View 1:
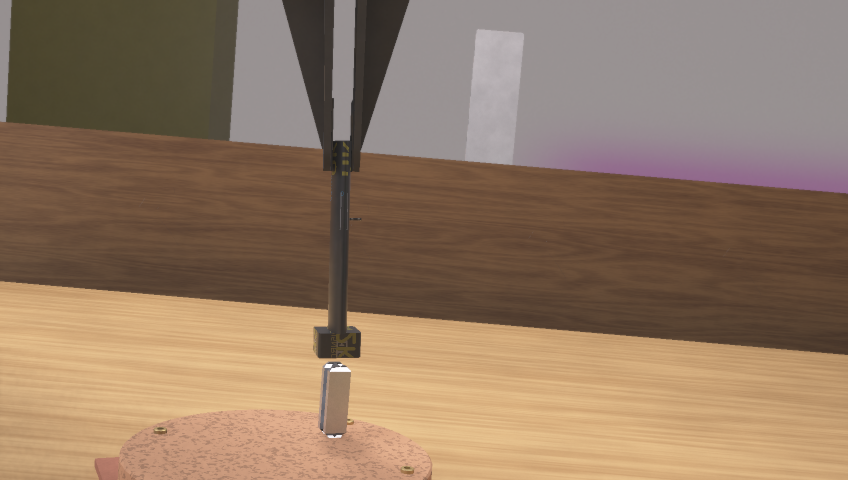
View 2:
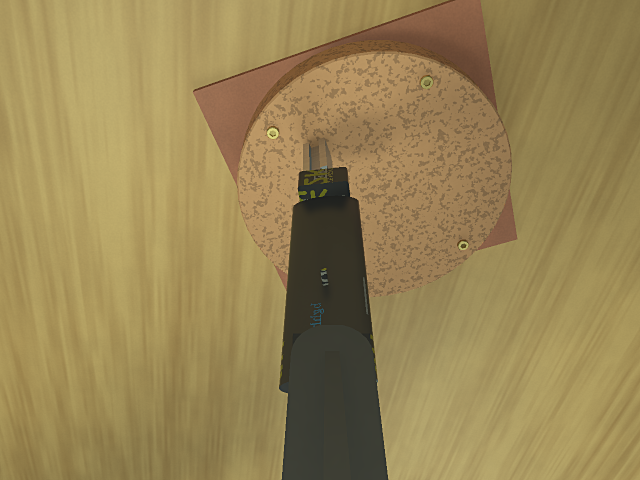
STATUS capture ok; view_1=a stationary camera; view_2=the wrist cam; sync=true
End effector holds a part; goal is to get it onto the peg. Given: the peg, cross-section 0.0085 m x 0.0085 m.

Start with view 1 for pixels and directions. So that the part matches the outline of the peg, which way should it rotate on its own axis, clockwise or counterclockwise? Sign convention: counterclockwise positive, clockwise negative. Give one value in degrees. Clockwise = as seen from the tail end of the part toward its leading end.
12
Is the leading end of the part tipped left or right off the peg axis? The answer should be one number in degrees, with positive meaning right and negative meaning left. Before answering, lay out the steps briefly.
Leading end at (336, 354)
50 mm back along its center line: (339, 222)
If it were straight, that would be at (346, 222)
The difference has a component of 7.0 px left
At about 2.69 px/mm, that's 7.0 / 2.69 = 2.6 mm
Its tail end leans asin(2.6 / 50) = 3° that way, so its leading end points right
Final answer: 3
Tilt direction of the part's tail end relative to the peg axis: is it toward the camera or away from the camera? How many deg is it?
Away, 2 deg
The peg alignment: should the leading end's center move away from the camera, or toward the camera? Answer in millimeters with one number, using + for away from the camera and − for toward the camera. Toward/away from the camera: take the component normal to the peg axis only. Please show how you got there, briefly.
View 1: leading end at (336, 354), peg at (337, 363)
View 2: leading end at (325, 189), peg at (319, 182)
Let g be the gap along the axis, d the offset away from view 1's camera, and s the offset to the right in view 1
s ≈ -0.5 mm
In view 1 it looks 3.5 mm out along the axis: 0.98 g + 0.22 d = 3.5
In view 2 it looks 2.0 mm across the axis (right is positive): -1.0 d + 0.1 s = 2.0
Solving: g = 4.0 mm, d = -2.0 mm
Final answer: 2.0
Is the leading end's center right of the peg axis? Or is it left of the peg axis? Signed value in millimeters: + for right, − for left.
-0.5
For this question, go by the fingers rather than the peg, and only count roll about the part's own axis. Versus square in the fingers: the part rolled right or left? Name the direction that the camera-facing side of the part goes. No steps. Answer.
Right
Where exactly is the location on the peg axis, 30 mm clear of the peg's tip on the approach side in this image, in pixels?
(343, 285)
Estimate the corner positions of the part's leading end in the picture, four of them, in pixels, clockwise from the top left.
(312, 350), (353, 350), (360, 358), (318, 358)
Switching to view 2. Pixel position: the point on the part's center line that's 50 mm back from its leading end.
(326, 290)
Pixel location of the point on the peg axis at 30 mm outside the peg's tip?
(321, 230)
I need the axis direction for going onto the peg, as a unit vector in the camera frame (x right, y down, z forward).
[-0.03, -0.55, 0.83]
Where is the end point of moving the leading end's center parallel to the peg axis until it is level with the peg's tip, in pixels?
(325, 183)
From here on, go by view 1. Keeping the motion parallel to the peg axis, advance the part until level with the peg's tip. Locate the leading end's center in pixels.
(335, 364)
